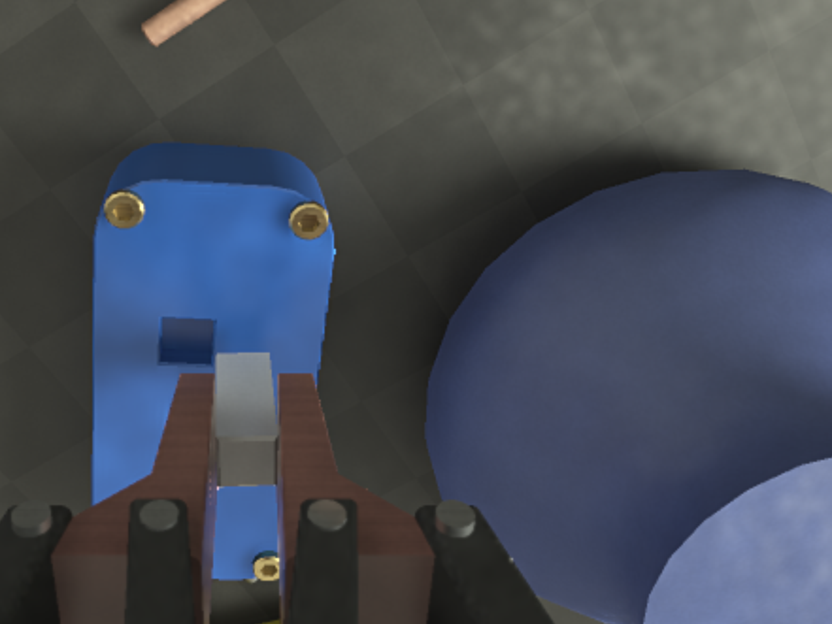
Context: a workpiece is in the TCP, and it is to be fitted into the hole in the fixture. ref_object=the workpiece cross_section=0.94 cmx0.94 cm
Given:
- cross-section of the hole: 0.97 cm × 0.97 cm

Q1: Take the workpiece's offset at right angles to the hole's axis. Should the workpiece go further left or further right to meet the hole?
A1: left
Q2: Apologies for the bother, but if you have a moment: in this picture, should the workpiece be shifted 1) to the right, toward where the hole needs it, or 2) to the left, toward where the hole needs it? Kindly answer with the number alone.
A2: 2
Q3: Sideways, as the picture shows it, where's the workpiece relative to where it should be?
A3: Too far right
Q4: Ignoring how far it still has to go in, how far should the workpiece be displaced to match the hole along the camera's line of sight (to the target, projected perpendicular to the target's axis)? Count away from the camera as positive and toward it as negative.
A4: -2 mm
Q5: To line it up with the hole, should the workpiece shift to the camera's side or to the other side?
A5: the camera's side
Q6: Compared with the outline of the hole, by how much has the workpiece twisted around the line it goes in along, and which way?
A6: Anticlockwise, 5°.
